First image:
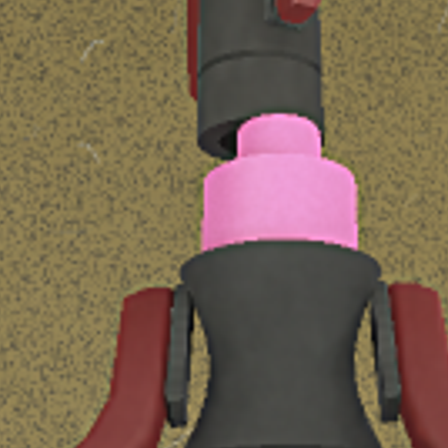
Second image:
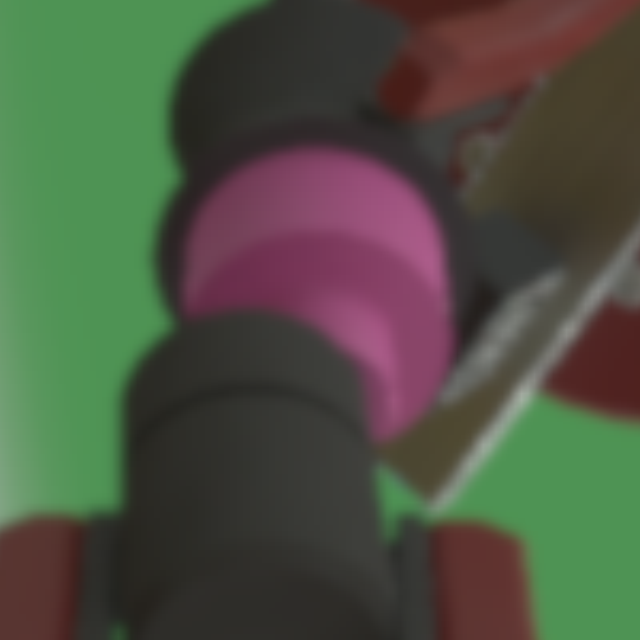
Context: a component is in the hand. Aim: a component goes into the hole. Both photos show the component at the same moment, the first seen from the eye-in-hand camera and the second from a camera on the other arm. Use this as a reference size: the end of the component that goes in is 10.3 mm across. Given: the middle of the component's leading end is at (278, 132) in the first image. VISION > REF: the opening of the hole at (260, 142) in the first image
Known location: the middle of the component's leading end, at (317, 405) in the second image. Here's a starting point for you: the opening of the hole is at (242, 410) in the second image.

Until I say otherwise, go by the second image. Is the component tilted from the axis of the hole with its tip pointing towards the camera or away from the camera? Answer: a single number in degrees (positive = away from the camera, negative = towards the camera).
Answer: -3
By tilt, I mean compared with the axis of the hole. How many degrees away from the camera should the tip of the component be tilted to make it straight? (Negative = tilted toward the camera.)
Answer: 3°
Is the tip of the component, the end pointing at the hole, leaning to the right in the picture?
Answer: No
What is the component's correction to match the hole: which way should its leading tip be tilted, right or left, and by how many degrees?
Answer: Right, 3 degrees
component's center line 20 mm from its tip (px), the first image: (280, 284)
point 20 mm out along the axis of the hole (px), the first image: (263, 293)
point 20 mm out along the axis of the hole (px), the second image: (230, 249)
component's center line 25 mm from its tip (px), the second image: (313, 221)
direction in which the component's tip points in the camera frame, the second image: [-0.04, 0.63, -0.77]
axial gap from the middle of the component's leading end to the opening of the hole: 1 mm
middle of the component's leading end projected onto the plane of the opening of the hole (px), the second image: (318, 410)
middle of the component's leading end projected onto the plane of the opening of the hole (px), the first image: (278, 128)
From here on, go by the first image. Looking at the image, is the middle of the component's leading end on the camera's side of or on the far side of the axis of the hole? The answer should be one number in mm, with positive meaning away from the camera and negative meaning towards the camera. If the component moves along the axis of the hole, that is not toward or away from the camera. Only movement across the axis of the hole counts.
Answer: -4
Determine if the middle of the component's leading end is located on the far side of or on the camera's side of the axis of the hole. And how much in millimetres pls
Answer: 4 mm to the camera's side
